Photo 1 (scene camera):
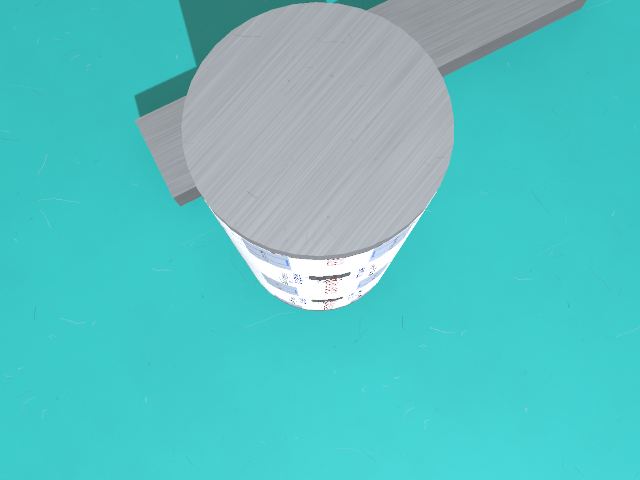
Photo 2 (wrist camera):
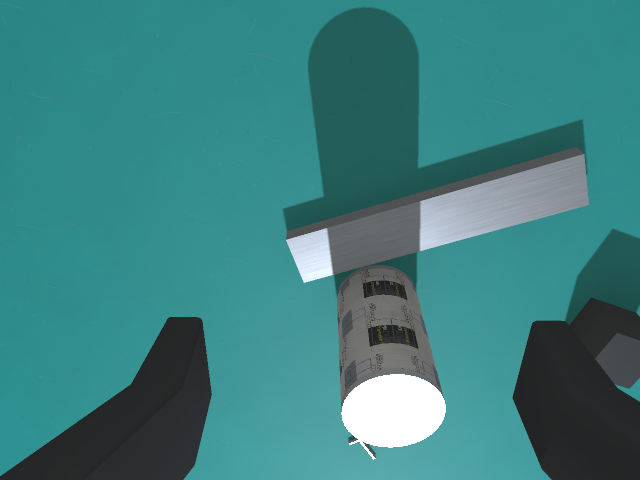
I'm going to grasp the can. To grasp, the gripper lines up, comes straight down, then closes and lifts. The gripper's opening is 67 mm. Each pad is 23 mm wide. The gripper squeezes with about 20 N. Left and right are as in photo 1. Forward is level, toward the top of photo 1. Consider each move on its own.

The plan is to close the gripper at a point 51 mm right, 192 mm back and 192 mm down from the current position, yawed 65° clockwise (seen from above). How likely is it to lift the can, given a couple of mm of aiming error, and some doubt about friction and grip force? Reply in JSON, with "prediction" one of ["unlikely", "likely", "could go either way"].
{"prediction": "could go either way"}

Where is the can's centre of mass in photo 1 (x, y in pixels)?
(318, 197)

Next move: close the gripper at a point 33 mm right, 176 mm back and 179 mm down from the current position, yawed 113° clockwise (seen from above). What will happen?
It slips out as the fingers close.
